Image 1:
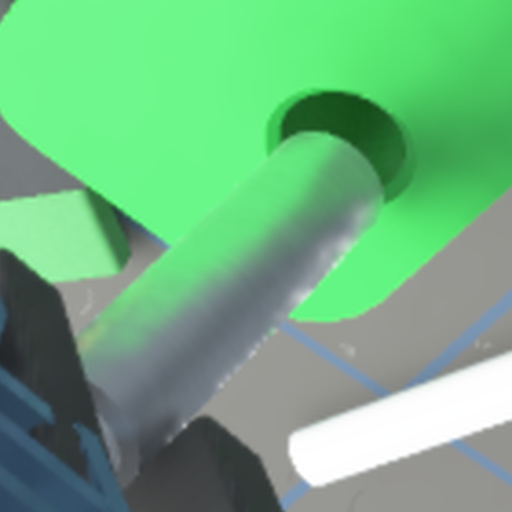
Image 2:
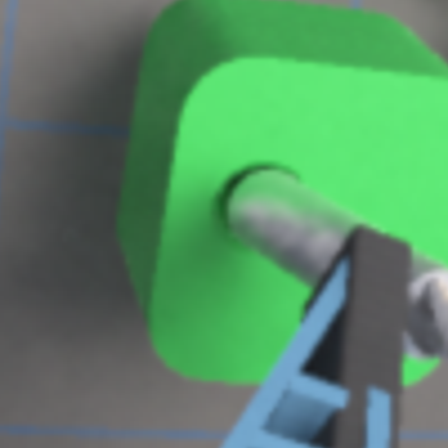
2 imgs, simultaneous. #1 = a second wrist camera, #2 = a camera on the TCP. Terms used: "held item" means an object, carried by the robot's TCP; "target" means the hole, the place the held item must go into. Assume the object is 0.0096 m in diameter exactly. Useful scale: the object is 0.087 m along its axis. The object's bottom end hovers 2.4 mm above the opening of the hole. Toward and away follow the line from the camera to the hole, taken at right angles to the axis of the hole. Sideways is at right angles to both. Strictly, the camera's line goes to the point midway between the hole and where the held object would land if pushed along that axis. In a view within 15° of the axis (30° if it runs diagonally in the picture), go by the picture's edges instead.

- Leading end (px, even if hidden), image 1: (332, 179)
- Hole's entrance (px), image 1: (339, 149)
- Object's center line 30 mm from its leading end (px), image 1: (140, 369)
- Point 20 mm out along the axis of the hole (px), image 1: (285, 298)
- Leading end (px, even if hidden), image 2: (261, 206)
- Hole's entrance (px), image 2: (261, 208)
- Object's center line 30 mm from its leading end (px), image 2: (392, 289)
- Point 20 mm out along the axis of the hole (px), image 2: (298, 276)
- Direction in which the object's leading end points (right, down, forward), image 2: [-0.55, -0.20, 0.81]
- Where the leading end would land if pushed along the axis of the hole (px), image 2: (257, 199)
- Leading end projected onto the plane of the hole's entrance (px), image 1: (338, 163)

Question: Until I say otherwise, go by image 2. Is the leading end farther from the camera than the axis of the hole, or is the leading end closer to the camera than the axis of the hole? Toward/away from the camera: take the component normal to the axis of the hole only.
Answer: Closer

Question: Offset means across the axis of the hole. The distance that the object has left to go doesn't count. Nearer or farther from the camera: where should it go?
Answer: farther

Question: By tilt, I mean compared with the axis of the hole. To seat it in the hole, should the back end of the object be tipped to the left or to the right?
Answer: left

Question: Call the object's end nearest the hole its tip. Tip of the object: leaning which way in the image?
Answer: Left
